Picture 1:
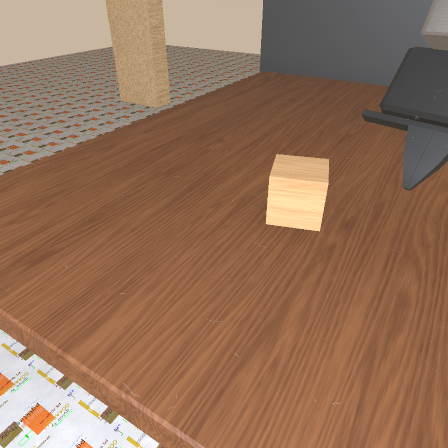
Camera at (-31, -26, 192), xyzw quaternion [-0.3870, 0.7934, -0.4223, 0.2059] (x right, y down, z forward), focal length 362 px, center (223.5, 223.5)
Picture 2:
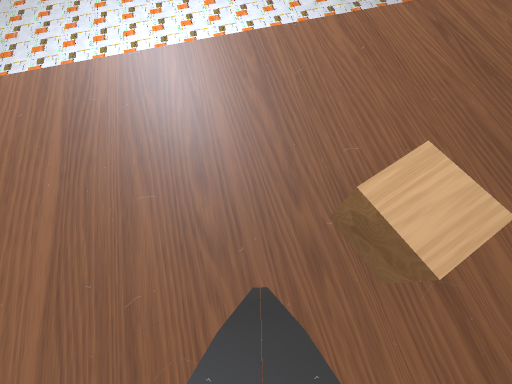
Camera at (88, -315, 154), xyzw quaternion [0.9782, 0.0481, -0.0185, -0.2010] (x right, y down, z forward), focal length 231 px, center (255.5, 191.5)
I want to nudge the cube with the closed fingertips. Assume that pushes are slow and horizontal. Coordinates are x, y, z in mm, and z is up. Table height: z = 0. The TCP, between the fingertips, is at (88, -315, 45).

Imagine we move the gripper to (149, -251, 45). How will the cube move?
It slides, and turns clockwise by about 30° (seen from above).
